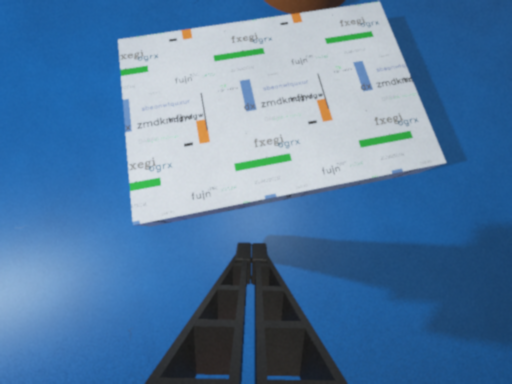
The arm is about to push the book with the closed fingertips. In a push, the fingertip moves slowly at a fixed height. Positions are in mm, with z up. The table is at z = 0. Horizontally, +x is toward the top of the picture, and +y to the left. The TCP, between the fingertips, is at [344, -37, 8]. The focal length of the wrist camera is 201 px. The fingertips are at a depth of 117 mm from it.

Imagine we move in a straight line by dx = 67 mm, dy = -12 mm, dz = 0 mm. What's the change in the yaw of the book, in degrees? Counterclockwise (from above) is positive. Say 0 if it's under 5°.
0

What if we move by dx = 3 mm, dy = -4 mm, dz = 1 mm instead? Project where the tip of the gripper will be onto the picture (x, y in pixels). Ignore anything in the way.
[258, 248]

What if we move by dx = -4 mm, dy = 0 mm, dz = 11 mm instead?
[251, 263]
